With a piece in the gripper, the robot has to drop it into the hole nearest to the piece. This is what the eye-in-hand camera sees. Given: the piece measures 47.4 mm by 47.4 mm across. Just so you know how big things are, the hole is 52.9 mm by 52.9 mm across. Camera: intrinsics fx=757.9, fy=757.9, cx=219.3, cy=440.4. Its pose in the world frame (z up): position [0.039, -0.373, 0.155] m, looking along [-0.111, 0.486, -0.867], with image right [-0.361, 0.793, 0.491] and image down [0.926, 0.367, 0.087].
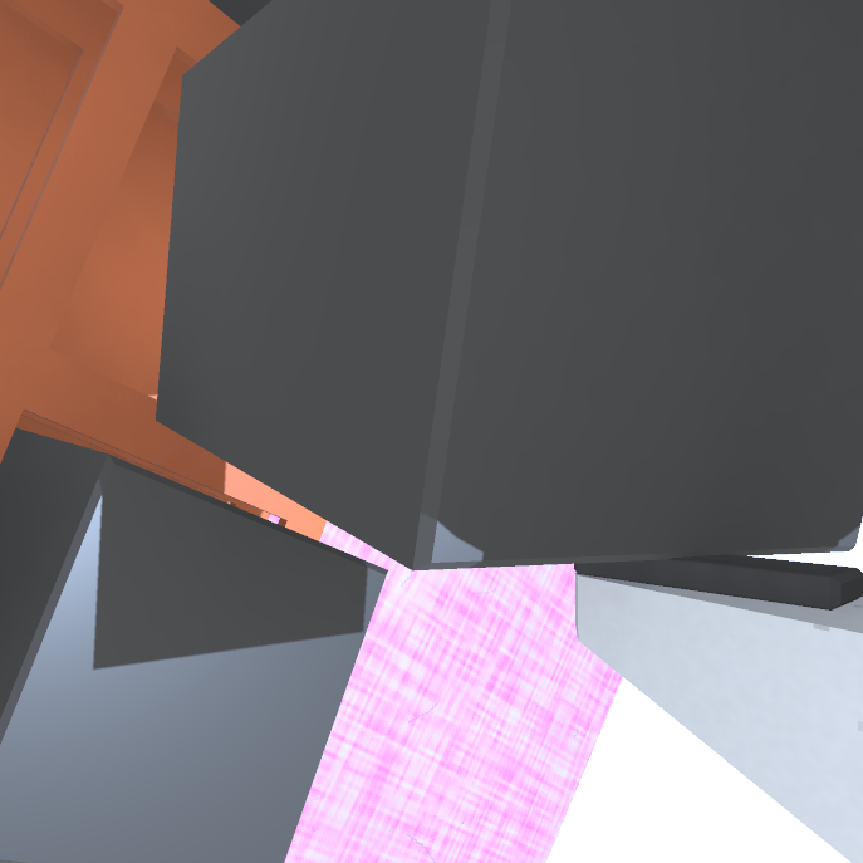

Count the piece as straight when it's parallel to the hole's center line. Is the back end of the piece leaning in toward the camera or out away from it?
toward

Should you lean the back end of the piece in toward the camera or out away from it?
away

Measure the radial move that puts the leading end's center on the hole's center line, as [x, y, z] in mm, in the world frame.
[-0.8, -1.7, 0.0]

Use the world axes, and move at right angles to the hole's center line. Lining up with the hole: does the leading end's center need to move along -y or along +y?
-y

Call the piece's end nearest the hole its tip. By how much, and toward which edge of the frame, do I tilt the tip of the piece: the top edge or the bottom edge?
3° toward the bottom edge

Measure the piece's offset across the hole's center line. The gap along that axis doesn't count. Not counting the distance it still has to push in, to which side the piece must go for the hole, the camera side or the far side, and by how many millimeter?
To the camera side, 0.9 mm.

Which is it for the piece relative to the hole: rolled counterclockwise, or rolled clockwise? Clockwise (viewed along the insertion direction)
counterclockwise

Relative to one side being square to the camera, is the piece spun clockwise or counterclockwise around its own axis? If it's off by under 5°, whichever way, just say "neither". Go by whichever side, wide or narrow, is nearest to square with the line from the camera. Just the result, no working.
clockwise

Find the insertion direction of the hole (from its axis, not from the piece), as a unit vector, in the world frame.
[0.00, 0.00, -1.00]

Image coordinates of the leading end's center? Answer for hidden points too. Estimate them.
[314, 272]

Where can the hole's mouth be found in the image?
[246, 274]

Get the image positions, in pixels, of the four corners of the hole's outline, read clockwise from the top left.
[176, 46], [401, 216], [306, 470], [48, 348]

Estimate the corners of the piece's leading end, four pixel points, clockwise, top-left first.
[185, 84], [458, 140], [419, 424], [159, 414]

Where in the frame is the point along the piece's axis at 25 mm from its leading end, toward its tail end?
[410, 268]

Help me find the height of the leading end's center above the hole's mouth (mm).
18.0 mm

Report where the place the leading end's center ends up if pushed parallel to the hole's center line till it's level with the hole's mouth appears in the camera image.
[252, 283]
